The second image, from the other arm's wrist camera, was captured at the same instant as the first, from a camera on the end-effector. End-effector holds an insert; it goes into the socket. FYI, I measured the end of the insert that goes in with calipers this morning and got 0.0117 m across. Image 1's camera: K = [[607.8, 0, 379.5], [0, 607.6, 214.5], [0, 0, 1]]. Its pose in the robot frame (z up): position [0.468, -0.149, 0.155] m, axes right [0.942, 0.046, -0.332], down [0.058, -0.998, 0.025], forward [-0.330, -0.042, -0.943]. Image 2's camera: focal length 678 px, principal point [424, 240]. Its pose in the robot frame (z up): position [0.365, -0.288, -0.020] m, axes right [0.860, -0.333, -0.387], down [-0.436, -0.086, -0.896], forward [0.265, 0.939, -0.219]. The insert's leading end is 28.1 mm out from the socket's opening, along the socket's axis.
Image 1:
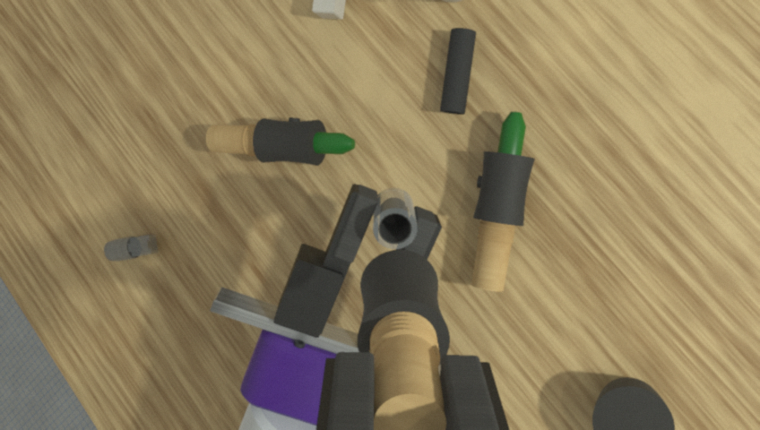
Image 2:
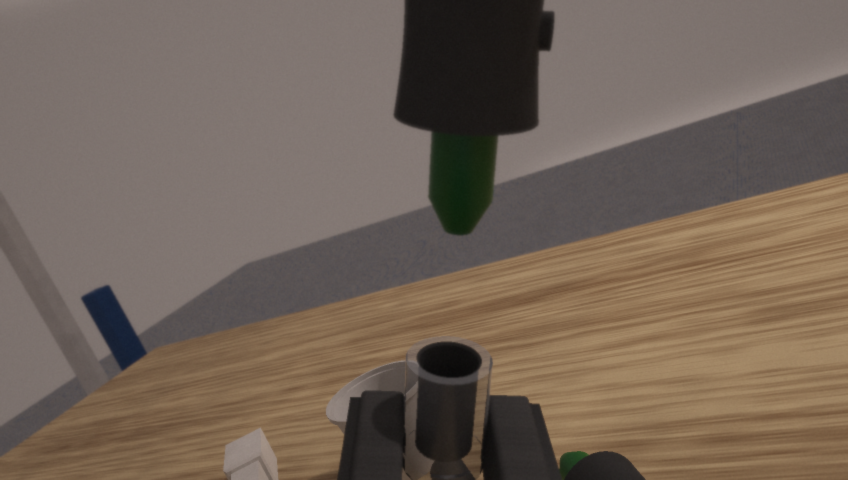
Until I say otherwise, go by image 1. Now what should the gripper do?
It's lined up and straight, so push it straight in.
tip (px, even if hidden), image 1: [397, 258]
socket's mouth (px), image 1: [395, 228]
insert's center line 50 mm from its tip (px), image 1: [402, 333]
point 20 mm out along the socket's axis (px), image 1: [396, 249]
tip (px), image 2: [458, 229]
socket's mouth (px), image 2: [449, 358]
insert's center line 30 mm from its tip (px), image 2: [469, 63]
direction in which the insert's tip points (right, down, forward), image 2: [-0.04, 0.92, 0.39]
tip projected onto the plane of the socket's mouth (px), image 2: [449, 358]
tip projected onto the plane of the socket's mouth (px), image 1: [395, 228]
